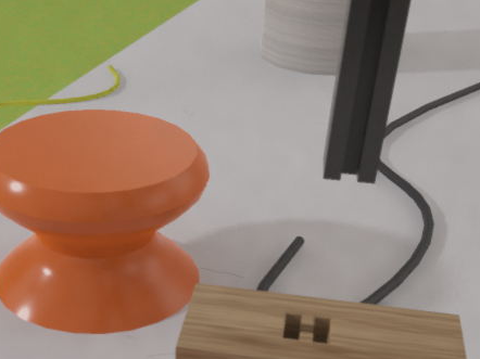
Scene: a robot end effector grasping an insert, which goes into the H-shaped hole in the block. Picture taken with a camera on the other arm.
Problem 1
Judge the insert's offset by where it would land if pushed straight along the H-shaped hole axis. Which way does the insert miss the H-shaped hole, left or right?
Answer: right
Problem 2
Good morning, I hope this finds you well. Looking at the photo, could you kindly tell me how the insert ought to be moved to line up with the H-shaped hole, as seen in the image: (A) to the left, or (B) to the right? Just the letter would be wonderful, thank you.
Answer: A
